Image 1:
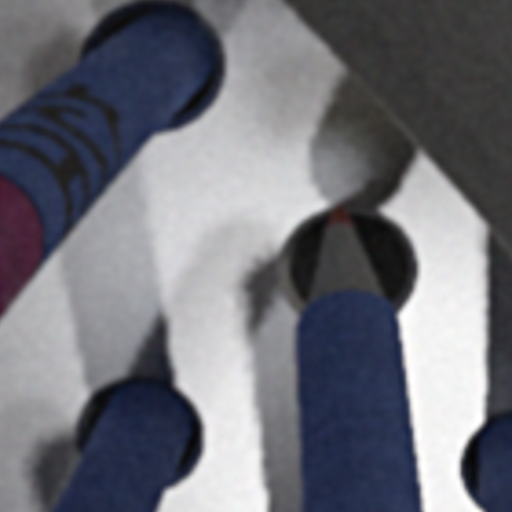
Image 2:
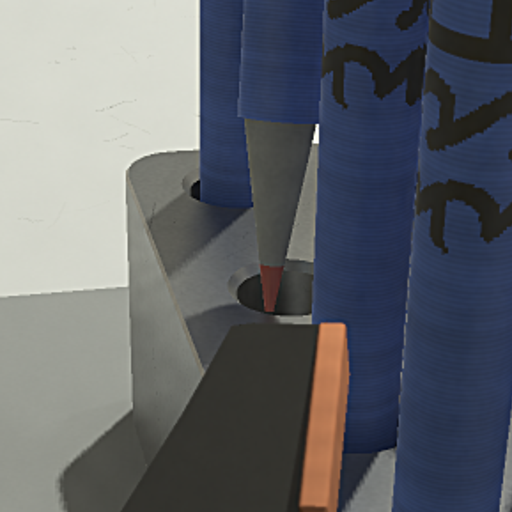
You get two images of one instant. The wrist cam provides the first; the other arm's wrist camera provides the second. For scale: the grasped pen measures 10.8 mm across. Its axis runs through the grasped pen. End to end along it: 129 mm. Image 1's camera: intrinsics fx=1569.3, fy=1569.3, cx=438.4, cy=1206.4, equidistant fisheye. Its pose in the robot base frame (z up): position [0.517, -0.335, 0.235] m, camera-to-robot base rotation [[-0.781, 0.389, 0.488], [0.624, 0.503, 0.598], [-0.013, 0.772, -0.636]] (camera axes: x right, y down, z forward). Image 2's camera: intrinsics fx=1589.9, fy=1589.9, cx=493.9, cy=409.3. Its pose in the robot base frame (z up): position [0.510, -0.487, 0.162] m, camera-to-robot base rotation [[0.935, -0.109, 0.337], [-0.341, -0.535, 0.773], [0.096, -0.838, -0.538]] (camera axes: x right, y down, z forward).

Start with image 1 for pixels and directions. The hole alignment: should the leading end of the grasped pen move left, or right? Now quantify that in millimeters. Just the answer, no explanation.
2.9 mm right

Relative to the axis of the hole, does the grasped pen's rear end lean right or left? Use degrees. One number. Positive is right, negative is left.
10

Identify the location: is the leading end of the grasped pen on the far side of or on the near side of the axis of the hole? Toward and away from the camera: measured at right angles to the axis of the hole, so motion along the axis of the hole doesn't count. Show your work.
Image 1: leading end at (337, 207), hole at (348, 270)
Image 2: leading end at (269, 311), hole at (287, 286)
Let g be the gap along the axis, d the offset away from image 1's camera, and s the offset to the right in image 1
s ≈ -2.9 mm
In image 1 it looks -7.0 mm out along the axis: 0.29 g + 0.96 d + 0.03 s = -7.0
In image 2 it looks -3.3 mm out along the axis: 0.88 g + 0.37 d + 0.3 s = -3.3
Solving: g = 0.3 mm, d = -7.3 mm
Answer: near side

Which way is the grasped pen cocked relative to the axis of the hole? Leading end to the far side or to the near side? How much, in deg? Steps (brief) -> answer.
Leading end at (337, 207)
30 mm back along its center line: (351, 361)
If it were straight, that would be at (316, 281)
The difference has a component of 75.6 px to the far side
At about 9.55 px/mm, that's 75.6 / 9.55 = 7.9 mm
Its rear end leans asin(7.9 / 30) = 15° that way, so its leading end points to the near side
Answer: 15° to the near side

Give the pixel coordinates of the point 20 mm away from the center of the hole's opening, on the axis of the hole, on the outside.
(336, 323)

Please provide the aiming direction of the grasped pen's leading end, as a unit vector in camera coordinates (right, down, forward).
[-0.09, -0.92, 0.37]

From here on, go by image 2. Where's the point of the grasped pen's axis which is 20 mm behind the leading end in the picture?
(278, 158)

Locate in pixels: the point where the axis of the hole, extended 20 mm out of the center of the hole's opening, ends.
(291, 150)

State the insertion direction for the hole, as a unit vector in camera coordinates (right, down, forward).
[-0.10, 0.84, 0.54]

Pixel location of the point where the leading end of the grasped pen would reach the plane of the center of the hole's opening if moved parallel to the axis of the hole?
(269, 313)

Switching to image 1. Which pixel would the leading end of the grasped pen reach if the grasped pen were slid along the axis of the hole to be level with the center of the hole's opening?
(338, 206)

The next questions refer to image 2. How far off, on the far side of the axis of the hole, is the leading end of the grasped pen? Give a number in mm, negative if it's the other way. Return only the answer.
-7.5

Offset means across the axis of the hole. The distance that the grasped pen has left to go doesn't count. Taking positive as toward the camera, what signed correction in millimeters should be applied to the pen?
-7.5 mm
